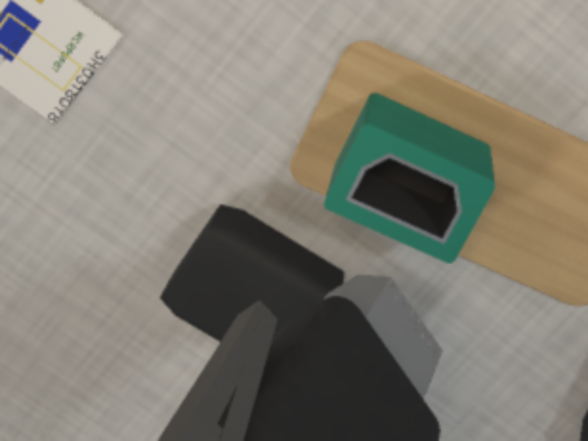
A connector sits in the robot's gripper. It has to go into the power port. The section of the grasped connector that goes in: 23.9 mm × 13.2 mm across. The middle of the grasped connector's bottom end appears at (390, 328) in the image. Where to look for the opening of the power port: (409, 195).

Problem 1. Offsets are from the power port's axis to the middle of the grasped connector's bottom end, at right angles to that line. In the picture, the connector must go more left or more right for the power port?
More right
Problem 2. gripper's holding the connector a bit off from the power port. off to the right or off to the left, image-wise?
to the left
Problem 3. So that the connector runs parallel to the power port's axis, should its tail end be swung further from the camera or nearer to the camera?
further
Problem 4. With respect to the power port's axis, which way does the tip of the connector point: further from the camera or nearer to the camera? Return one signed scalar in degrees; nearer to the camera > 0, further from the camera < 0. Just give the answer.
-4.7
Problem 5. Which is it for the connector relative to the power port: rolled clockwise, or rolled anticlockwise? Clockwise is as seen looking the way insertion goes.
clockwise
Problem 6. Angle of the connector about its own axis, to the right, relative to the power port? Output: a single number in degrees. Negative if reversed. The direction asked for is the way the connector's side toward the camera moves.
26.5
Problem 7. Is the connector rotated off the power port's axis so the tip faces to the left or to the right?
right
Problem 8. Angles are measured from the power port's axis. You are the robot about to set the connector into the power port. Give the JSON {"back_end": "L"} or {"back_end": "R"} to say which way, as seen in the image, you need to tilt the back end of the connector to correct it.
{"back_end": "R"}
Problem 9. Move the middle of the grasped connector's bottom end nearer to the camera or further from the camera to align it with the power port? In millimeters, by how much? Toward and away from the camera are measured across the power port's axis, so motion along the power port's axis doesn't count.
3.6 mm nearer
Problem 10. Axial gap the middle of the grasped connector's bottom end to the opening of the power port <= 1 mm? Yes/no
no
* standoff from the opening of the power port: 47.1 mm
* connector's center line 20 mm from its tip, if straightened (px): (383, 402)
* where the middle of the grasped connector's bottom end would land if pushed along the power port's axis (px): (402, 208)
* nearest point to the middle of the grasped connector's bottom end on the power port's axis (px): (399, 312)
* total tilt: 13.9 deg
